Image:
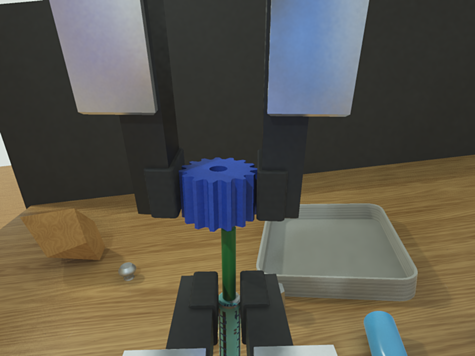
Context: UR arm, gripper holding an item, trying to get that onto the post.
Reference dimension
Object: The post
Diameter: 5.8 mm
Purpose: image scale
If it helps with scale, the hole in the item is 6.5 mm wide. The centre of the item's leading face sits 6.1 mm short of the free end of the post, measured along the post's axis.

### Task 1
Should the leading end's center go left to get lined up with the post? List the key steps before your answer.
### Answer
Leading end at (219, 213), post at (228, 226)
Gap along the axis ≈ 6.1 mm
Pushed straight on, it lands at (219, 227)
Its miss has a component of 8.7 px left
Scale that way ≈ 2.61 px/mm
Offset = 8.7 / 2.61 = 3.3 mm
=> No
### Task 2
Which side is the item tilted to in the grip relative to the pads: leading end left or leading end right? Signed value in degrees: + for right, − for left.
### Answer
0
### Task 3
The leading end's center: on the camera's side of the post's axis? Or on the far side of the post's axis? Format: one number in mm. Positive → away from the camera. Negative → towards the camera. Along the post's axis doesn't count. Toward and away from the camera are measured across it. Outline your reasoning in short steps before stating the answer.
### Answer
Leading end at (219, 213), post at (228, 226)
Gap along the axis ≈ 6.1 mm
Pushed straight on, it lands at (219, 227)
Its miss has a component of 0.4 px towards the camera
Scale that way ≈ 1.28 px/mm
Offset = 0.4 / 1.28 = 0.3 mm
=> -0.3
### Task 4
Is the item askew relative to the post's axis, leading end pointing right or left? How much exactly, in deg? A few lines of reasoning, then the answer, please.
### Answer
Leading end at (219, 213)
10 mm back along its center line: (218, 188)
If it were straight, that would be at (218, 188)
The difference has a component of 0.0 px right
At about 2.74 px/mm, that's 0.0 / 2.74 = 0.0 mm
Its rear end leans asin(0.0 / 10) = 0° that way
=> 0 degrees
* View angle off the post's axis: 61 degrees
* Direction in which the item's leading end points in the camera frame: [0.00, 0.94, 0.35]
